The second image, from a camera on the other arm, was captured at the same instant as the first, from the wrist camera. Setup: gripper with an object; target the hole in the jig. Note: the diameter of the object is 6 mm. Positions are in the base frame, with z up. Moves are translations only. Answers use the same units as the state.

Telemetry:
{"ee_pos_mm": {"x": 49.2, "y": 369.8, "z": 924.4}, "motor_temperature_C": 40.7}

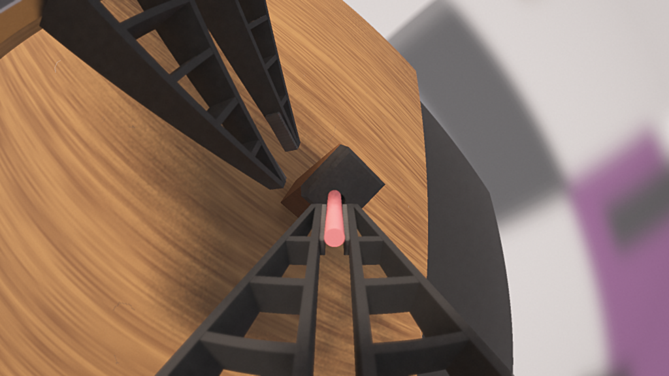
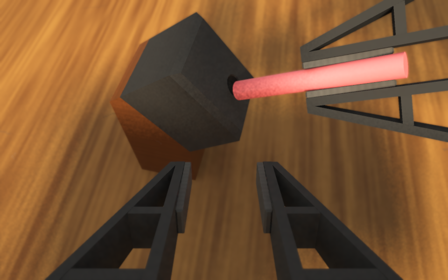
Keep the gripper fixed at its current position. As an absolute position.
{"x": 49.2, "y": 369.8, "z": 924.4}
